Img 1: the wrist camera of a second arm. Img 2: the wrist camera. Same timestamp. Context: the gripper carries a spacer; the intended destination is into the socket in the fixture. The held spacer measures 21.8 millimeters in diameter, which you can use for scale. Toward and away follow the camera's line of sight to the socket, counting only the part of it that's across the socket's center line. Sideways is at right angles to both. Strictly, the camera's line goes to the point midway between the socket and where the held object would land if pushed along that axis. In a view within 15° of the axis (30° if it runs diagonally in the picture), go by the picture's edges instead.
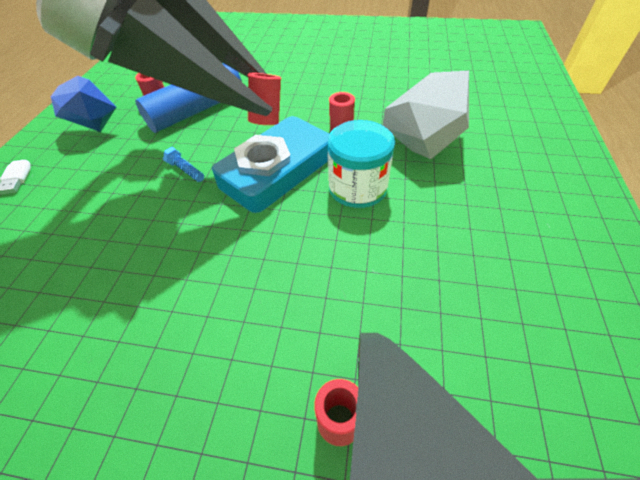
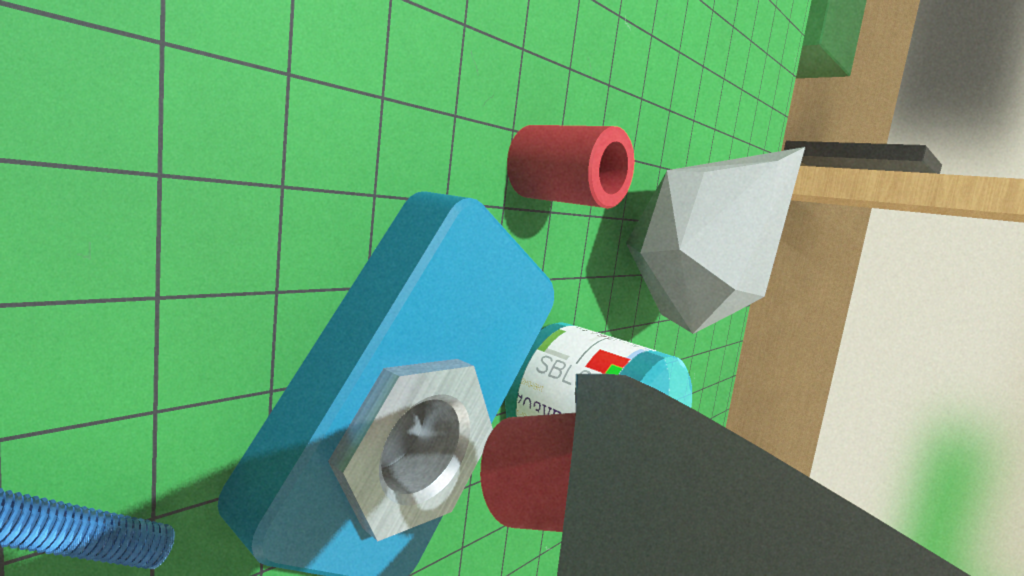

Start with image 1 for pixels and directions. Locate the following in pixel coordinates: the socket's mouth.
(261,151)
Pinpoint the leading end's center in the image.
(263,121)
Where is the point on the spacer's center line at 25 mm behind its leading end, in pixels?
(264,83)
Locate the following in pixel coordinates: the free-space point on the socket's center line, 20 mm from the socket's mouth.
(257,128)
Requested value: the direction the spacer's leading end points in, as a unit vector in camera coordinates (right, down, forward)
[-0.11, 0.86, 0.49]
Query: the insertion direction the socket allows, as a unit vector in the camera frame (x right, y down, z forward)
[0.03, 0.62, 0.78]
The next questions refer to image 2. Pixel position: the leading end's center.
(516,470)
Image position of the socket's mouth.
(427,449)
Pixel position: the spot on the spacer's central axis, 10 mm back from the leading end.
(555,471)
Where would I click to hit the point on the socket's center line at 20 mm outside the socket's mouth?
(489,487)
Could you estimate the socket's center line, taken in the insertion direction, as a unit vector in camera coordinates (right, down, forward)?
[-0.73, -0.20, 0.65]
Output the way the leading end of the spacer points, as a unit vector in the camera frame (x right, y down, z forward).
[-0.77, 0.20, 0.61]
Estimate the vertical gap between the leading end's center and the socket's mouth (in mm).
23 mm
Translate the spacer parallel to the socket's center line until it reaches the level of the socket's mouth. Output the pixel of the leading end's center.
(443,429)
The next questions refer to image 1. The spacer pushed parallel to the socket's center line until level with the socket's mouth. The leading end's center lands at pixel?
(268,148)
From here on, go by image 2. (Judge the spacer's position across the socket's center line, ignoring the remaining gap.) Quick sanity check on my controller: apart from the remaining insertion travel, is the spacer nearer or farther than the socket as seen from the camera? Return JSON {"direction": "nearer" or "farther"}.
{"direction": "farther"}
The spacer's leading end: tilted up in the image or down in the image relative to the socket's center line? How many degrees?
down, 21 degrees
